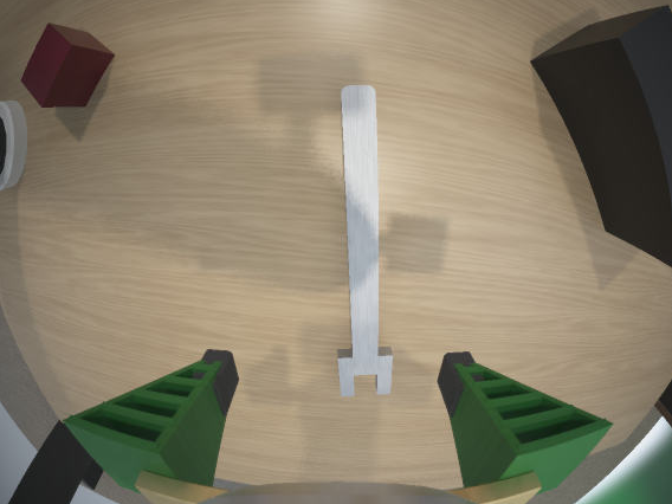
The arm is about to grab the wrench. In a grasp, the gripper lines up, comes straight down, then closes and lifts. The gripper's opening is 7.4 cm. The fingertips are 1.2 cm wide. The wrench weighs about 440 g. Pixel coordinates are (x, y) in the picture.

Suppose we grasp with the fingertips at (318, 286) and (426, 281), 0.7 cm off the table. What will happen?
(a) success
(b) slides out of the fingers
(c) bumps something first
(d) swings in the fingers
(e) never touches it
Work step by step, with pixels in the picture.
Way in: clear.
The fingers overlap it by 0.4 cm from their tips.
Width at the pads: 1.8 cm
Once gripped, the pads press on it head-on.
Weight: about 440 g
Center of mass: (363, 283), 0.0 cm horizontally from the middle of where it's gripped
The pads can hold that.
Answer: a
